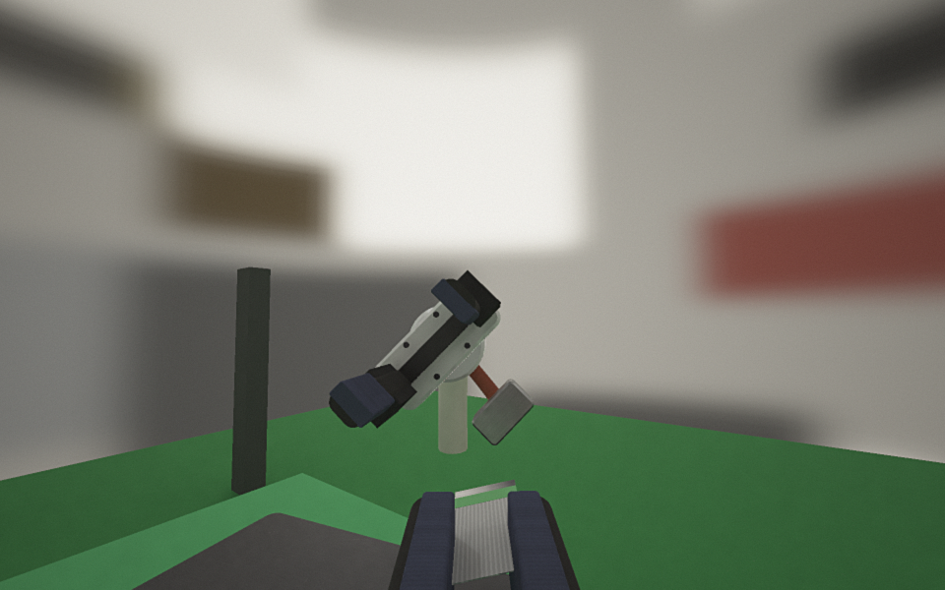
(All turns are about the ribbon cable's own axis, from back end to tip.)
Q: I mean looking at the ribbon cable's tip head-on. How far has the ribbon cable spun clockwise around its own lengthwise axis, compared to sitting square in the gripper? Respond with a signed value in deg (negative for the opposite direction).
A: 12.1
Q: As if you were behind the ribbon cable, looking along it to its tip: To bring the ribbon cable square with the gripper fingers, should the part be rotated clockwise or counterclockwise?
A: Clockwise
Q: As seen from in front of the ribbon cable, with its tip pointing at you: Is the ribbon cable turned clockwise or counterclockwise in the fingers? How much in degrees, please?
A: Clockwise, 12.1°
